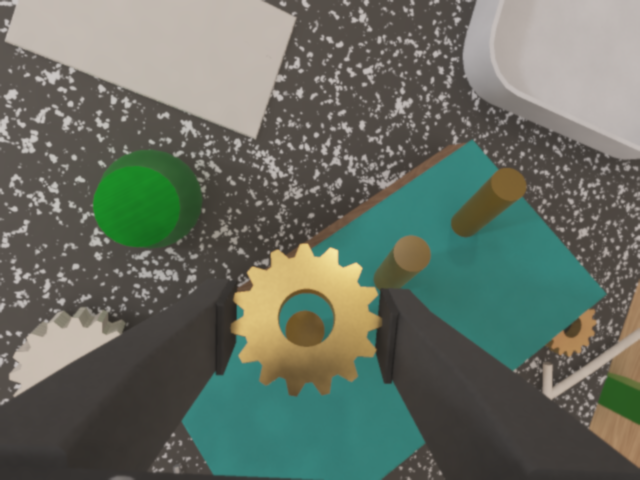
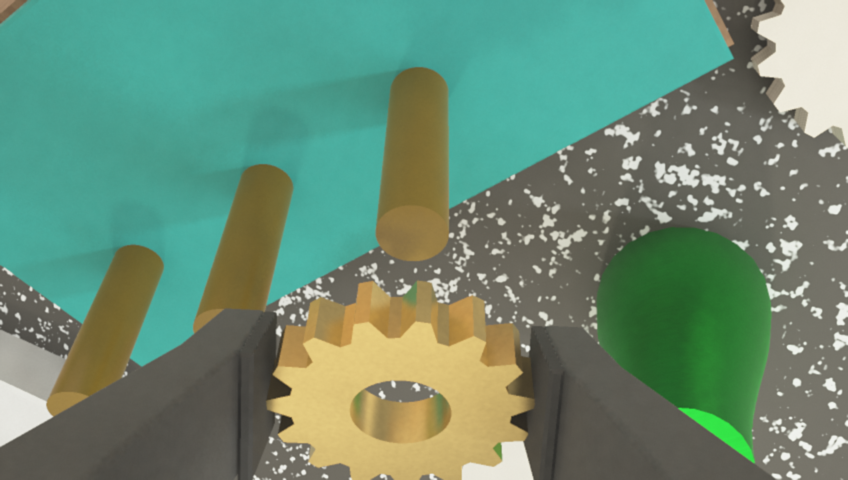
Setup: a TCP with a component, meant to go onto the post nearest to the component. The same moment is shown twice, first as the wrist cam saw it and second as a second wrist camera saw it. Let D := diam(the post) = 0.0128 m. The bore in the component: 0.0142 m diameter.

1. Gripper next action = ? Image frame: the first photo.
It's lined up and straight, so guide it straight on.

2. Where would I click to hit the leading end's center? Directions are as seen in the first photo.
[306, 320]

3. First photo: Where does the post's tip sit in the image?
[304, 330]

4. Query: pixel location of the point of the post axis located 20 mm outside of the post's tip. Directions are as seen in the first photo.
[305, 324]

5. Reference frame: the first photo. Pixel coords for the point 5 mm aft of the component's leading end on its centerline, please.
[306, 318]

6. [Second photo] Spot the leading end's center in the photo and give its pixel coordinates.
[402, 371]

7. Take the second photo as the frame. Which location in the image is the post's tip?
[412, 234]

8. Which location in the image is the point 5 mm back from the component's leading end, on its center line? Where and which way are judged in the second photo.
[401, 399]

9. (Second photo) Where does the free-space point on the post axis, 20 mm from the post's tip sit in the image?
[407, 317]

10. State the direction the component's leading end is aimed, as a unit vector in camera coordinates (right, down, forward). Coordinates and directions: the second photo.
[0.02, -0.65, 0.76]

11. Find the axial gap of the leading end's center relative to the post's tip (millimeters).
30.8 mm

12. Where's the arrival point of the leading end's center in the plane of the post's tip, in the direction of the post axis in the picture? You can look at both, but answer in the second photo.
[410, 234]

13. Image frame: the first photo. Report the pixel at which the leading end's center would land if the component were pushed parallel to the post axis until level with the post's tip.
[306, 329]
